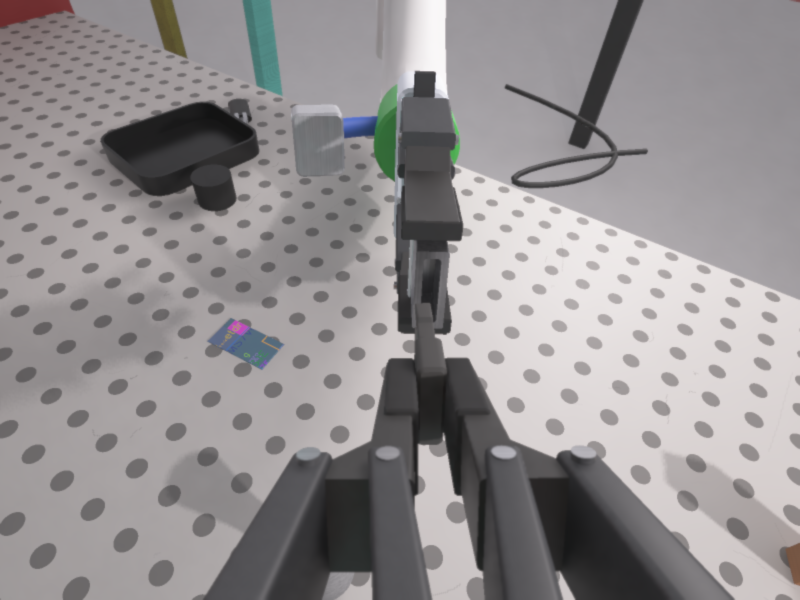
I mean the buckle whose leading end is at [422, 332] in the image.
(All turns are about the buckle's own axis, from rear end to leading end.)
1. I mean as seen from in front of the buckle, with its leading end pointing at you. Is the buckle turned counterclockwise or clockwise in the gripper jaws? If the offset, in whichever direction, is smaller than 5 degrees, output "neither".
neither
